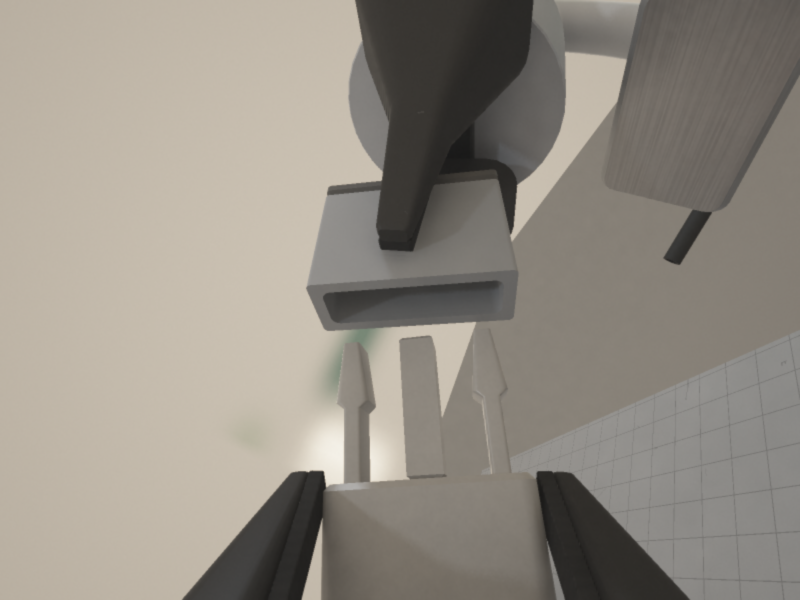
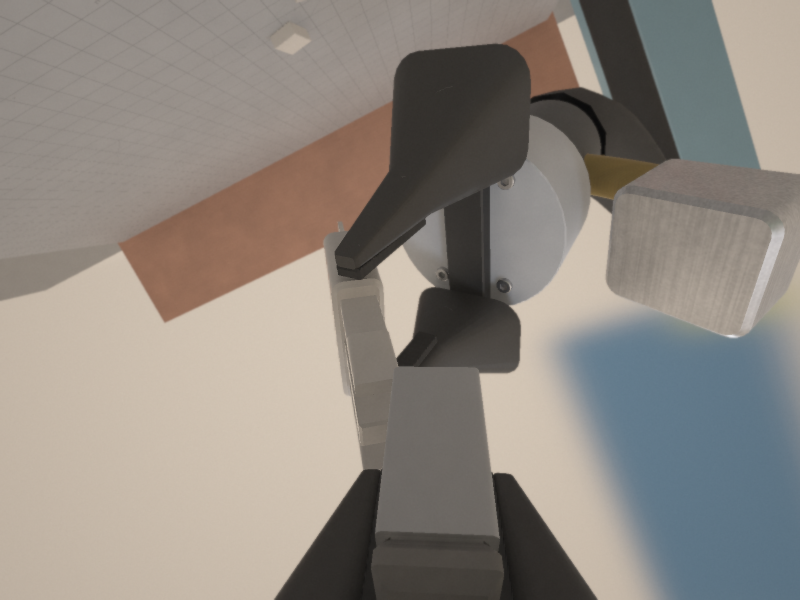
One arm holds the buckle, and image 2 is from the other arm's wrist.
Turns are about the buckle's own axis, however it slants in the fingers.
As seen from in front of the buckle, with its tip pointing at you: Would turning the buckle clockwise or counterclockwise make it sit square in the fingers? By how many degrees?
Counterclockwise, 6 degrees
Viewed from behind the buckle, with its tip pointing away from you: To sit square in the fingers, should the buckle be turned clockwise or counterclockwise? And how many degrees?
Clockwise, 6 degrees
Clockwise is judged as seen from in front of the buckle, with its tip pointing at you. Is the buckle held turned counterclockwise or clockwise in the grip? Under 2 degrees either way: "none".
Clockwise
